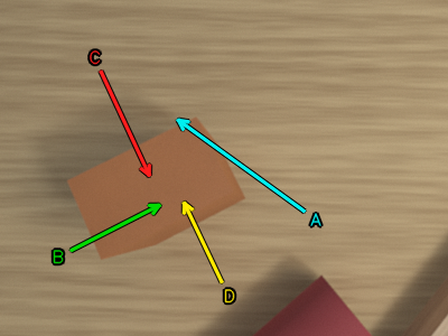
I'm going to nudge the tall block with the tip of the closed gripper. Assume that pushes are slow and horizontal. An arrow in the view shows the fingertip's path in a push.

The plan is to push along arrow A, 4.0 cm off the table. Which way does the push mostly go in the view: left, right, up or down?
left

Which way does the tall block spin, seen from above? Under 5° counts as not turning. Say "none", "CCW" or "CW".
CCW
